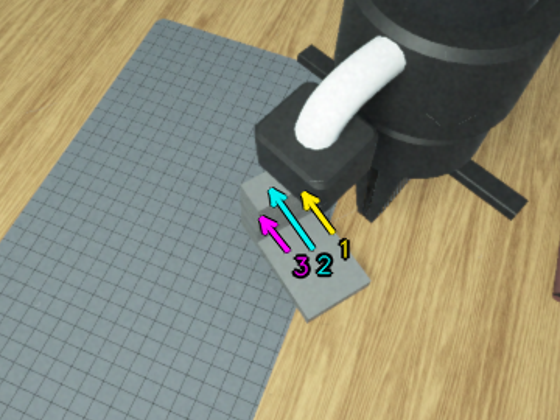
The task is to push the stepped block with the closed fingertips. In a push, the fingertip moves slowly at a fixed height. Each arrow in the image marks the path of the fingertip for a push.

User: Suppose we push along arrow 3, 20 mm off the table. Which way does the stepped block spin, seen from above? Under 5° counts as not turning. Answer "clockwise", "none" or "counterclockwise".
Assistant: clockwise
